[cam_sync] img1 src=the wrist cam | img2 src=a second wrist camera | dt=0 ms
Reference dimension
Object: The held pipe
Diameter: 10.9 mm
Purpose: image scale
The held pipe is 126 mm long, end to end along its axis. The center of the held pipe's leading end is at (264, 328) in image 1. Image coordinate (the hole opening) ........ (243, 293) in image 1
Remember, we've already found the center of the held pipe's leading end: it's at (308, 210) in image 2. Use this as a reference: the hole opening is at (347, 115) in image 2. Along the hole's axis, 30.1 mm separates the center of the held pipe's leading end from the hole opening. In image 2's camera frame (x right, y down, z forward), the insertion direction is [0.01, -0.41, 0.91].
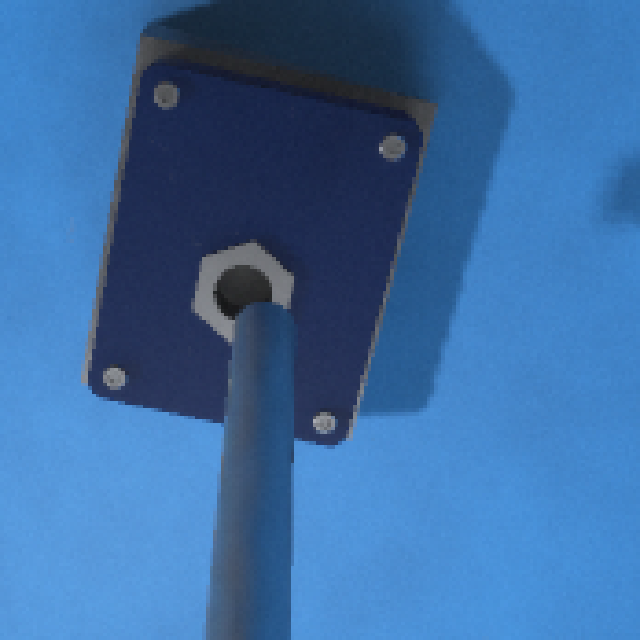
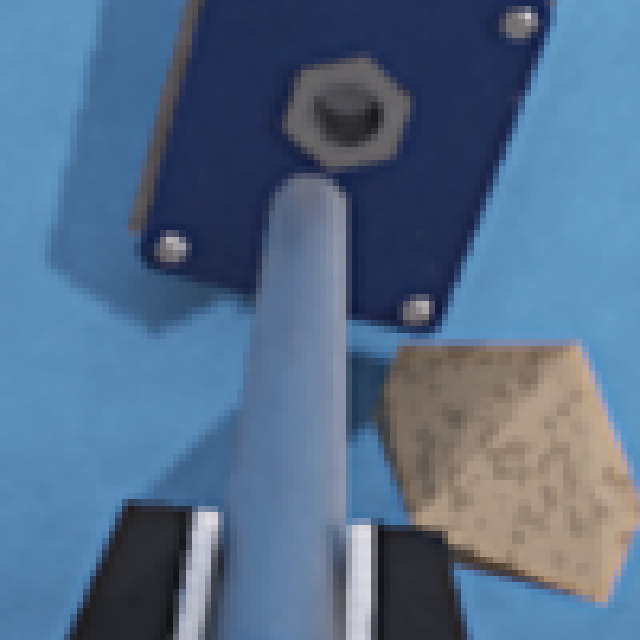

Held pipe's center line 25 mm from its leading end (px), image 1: (260, 402)
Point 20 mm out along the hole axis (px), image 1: (239, 319)
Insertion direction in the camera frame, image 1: [0.01, -0.38, 0.92]
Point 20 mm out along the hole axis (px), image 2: (343, 173)
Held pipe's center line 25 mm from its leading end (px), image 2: (303, 266)
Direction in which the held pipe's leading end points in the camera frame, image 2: [-0.01, -0.19, 0.98]
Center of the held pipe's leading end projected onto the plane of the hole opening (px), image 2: (317, 119)
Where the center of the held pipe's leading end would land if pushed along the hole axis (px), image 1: (267, 288)
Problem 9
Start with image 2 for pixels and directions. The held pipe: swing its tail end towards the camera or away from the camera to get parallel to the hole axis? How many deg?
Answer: 13° away
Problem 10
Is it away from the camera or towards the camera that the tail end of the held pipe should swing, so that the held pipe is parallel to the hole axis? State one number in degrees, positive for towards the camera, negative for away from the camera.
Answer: -13
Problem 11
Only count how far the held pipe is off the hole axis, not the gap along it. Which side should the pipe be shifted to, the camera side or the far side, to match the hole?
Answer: The camera side, 1.1 mm.
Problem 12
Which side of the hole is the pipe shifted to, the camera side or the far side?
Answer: The far side, 1.1 mm.
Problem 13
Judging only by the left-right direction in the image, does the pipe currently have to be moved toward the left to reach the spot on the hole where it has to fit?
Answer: No
